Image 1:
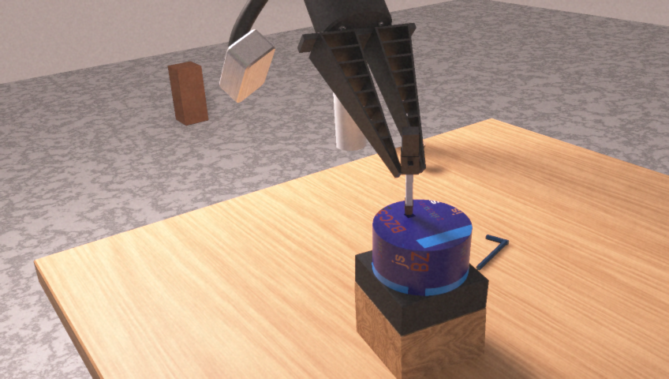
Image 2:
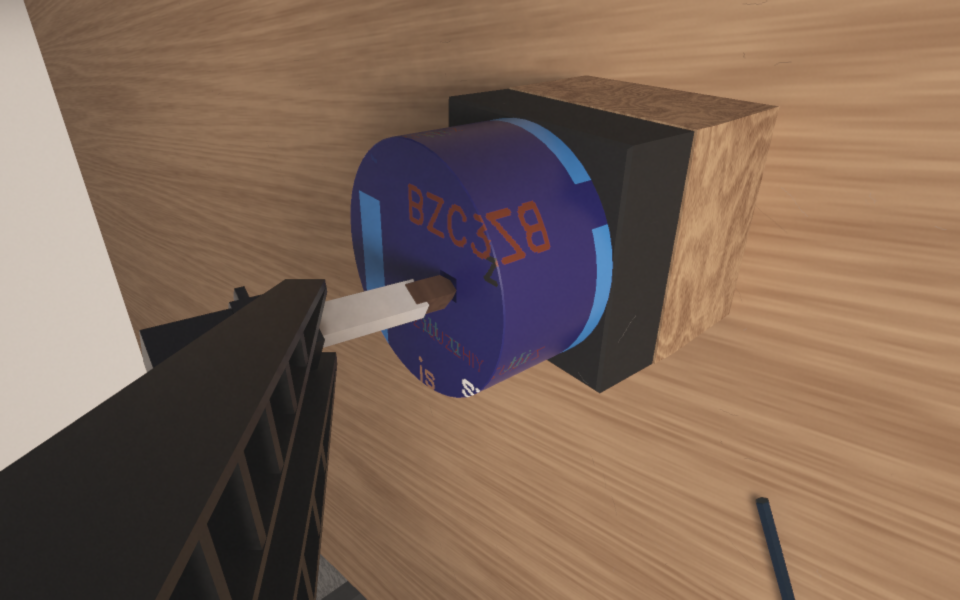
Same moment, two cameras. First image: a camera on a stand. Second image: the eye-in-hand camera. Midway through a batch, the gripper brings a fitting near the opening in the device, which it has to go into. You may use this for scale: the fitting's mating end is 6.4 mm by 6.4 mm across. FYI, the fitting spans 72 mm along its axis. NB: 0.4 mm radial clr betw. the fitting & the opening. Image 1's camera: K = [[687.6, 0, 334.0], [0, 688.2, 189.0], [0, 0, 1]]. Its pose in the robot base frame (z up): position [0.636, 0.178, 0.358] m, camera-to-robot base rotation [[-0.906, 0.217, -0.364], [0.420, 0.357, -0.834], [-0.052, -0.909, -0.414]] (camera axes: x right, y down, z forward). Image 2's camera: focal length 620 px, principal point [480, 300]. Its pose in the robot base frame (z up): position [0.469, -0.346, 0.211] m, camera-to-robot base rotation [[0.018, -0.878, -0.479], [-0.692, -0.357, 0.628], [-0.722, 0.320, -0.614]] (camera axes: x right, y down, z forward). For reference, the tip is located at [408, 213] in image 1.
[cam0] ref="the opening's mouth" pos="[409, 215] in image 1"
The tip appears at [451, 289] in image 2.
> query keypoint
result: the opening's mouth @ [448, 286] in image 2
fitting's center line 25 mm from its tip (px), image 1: [409, 186]
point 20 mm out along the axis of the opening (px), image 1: [410, 192]
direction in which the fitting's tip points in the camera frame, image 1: [0.04, 0.85, 0.53]
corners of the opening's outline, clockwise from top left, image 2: [440, 269], [456, 278], [456, 303], [440, 293]
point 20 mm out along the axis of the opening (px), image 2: [382, 308]
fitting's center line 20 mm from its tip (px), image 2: [383, 308]
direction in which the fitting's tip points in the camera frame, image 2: [0.80, -0.24, 0.55]
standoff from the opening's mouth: 0.3 mm
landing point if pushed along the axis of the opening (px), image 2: [452, 289]
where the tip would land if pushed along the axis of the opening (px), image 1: [408, 214]
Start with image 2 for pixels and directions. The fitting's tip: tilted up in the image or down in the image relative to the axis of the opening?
down
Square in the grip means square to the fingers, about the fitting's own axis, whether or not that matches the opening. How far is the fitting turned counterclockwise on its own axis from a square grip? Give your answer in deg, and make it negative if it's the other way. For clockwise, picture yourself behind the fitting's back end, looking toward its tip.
-27
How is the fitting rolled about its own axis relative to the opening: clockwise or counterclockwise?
clockwise
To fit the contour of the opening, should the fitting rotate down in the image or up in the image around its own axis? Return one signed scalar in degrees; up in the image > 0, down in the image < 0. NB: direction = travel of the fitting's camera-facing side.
+28
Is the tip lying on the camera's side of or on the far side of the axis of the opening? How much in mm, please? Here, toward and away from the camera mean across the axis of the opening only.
1.4 mm to the camera's side
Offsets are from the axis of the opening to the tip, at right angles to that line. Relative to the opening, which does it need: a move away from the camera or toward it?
away
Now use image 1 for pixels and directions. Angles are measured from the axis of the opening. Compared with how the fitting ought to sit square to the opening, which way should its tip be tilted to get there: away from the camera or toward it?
Toward it
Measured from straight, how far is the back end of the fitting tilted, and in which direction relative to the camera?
3°, toward the camera
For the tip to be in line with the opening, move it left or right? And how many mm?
0.8 mm right
